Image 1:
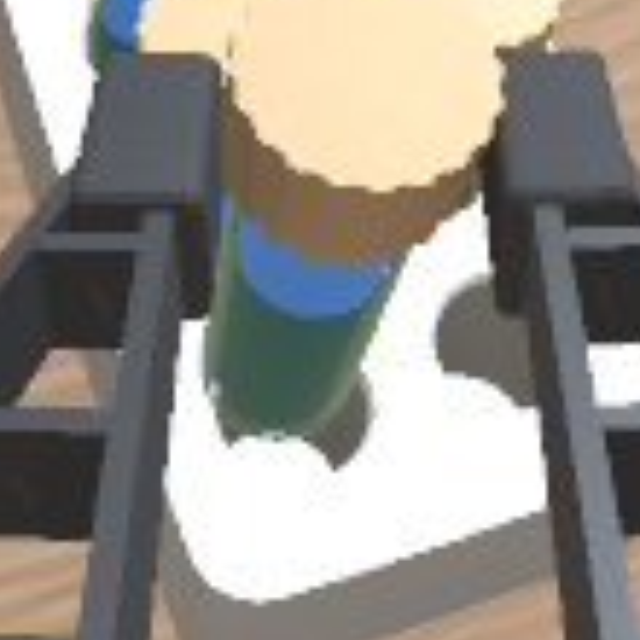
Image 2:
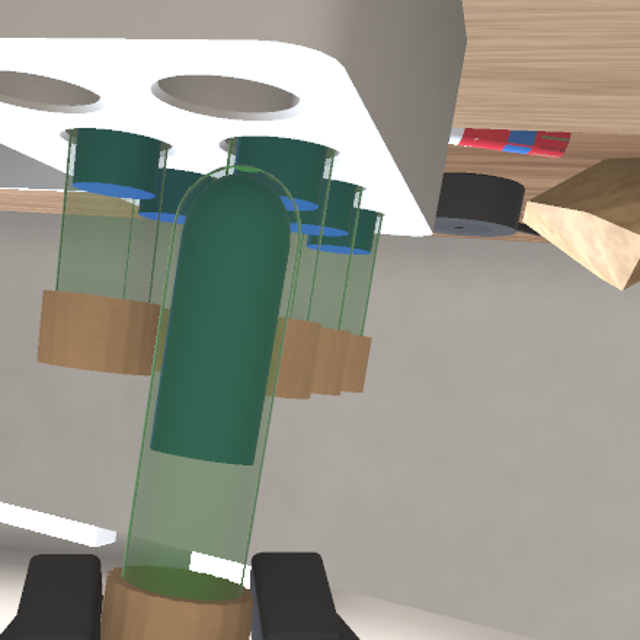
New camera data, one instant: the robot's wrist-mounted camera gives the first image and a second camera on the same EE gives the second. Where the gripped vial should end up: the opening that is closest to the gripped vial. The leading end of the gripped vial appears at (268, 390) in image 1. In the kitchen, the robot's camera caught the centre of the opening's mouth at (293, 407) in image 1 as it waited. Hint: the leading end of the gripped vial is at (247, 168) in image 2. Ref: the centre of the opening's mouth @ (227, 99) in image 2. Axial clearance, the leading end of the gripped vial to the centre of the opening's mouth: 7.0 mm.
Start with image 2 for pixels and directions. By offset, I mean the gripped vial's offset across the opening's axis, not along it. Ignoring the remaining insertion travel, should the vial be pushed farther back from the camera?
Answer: Yes.
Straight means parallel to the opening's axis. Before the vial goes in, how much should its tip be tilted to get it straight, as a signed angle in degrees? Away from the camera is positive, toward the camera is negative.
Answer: -4°
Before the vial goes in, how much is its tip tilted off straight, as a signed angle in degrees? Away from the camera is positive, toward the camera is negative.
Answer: +4°
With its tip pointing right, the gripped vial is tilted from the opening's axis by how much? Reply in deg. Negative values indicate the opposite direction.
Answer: 1
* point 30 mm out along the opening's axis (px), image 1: (327, 263)
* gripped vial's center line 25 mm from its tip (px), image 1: (302, 282)
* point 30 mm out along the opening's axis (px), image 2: (192, 376)
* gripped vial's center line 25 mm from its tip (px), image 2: (210, 397)
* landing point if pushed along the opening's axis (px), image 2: (256, 99)
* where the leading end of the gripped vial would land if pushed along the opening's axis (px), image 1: (263, 419)
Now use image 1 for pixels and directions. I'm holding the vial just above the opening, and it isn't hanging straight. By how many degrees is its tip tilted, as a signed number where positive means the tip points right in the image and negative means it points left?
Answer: -2°
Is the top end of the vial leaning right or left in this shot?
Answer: Right.
